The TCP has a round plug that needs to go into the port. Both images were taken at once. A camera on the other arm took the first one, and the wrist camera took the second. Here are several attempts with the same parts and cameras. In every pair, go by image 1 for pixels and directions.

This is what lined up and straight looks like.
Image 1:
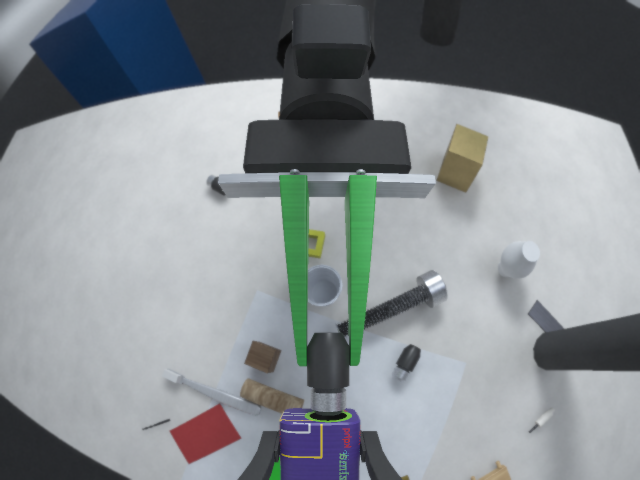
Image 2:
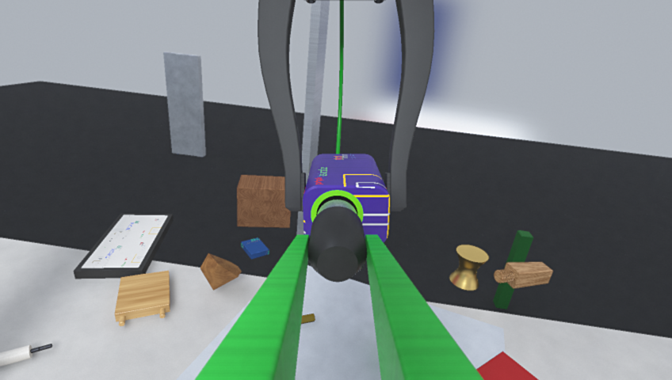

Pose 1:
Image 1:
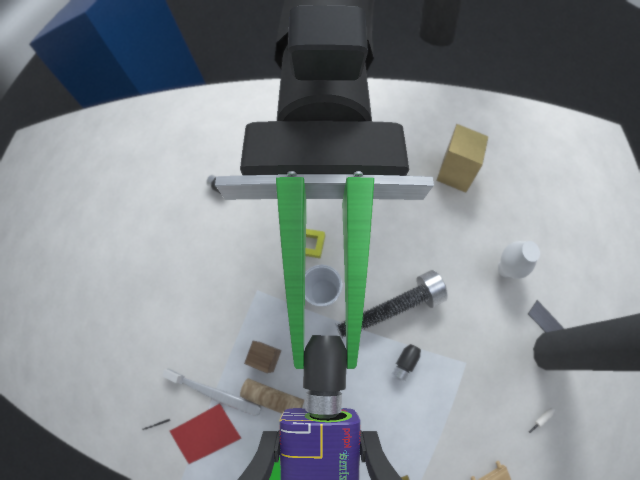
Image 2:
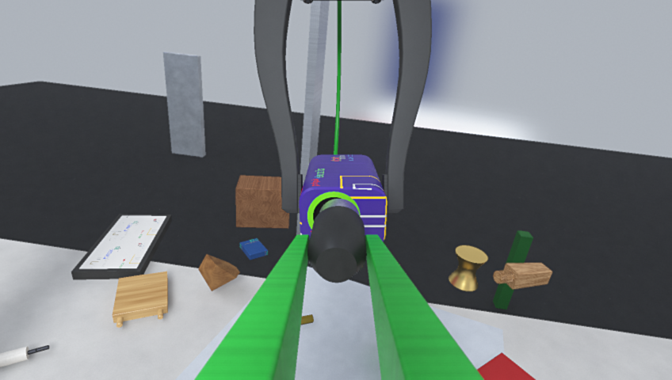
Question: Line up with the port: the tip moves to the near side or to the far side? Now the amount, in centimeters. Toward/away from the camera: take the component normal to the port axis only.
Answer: Far side, 0.10 cm

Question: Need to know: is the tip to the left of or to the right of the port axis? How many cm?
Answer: Left, 0.24 cm

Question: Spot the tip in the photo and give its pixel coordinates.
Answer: [323, 415]

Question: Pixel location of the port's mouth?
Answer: [328, 415]

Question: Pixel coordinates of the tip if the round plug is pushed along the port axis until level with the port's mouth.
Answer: [323, 416]

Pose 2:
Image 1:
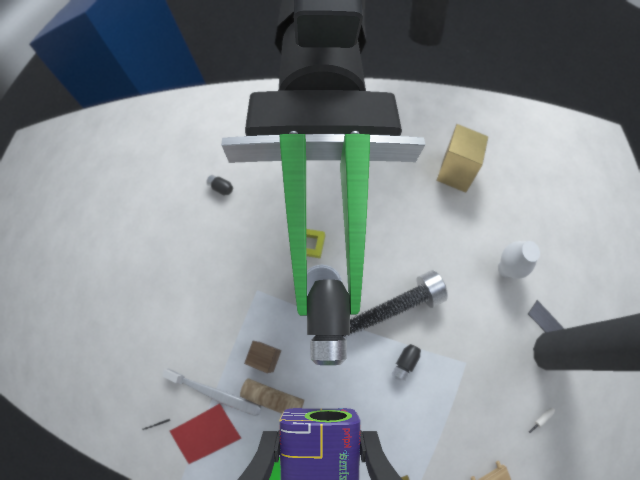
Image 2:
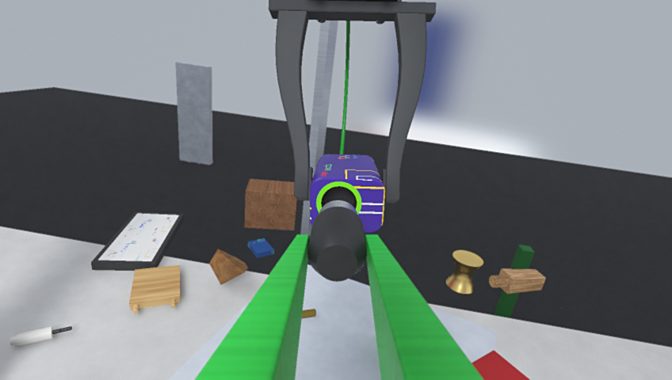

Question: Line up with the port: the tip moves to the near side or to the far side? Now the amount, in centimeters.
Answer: Far side, 0.27 cm

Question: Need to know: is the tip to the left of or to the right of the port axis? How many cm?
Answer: Right, 0.02 cm

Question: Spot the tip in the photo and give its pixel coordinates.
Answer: [328, 364]

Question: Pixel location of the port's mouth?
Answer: [328, 415]

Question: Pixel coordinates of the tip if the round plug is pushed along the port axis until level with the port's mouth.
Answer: [328, 417]

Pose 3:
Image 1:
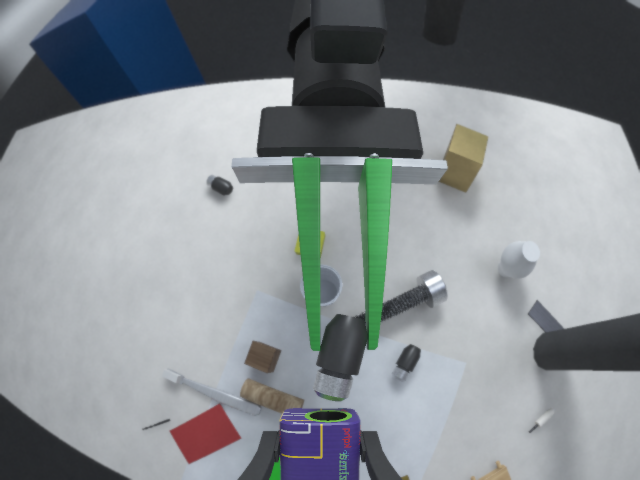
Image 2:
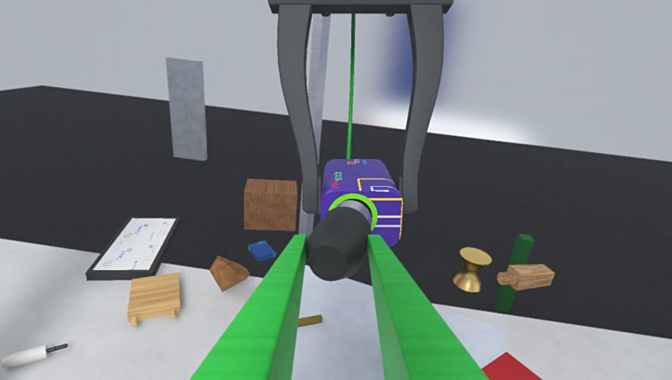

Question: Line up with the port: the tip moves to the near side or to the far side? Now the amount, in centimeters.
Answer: Far side, 0.41 cm

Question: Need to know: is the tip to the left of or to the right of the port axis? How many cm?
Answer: Right, 0.06 cm

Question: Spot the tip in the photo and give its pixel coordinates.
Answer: [329, 397]

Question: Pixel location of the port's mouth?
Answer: [328, 415]

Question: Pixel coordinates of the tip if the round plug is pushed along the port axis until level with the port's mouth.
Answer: [329, 418]

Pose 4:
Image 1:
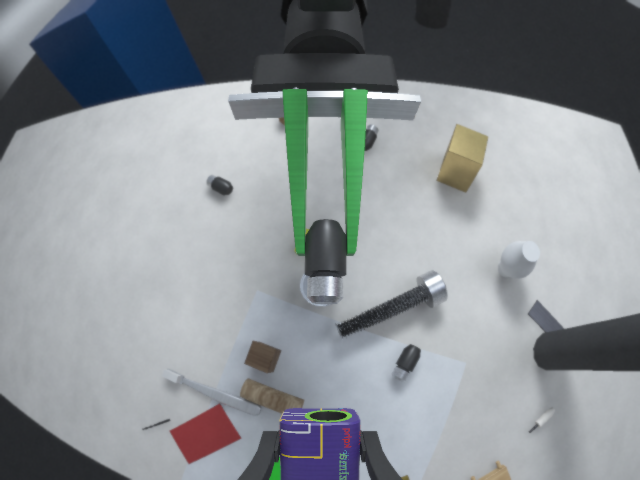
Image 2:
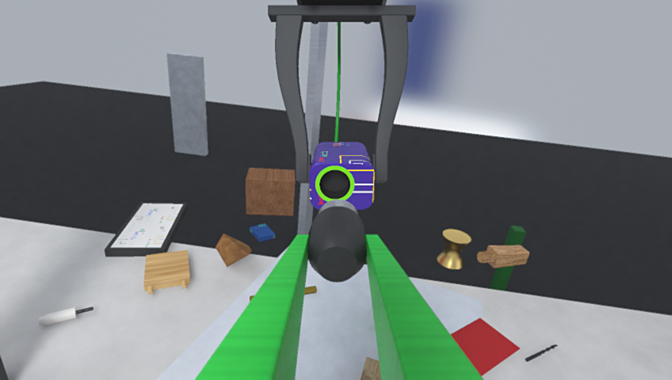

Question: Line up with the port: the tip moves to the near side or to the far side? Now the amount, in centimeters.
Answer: Far side, 0.39 cm

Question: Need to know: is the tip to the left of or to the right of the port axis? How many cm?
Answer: Left, 0.15 cm

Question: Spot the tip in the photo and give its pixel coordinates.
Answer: [325, 303]

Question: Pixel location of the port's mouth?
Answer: [328, 415]

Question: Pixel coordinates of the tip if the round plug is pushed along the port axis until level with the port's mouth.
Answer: [325, 417]
